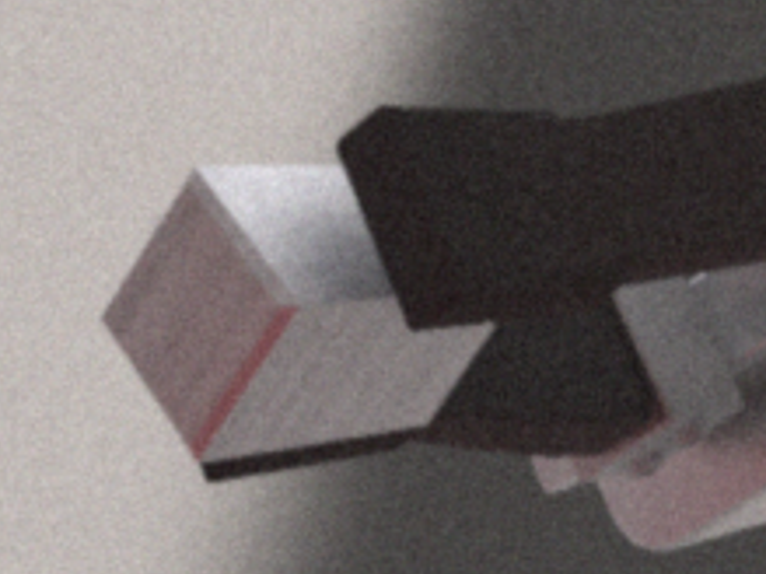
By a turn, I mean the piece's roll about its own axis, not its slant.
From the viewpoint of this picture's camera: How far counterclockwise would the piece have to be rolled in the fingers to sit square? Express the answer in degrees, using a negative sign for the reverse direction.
-19
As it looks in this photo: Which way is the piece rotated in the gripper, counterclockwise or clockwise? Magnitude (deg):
19 degrees counterclockwise
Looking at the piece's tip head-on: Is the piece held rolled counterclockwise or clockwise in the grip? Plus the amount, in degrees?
19 degrees counterclockwise
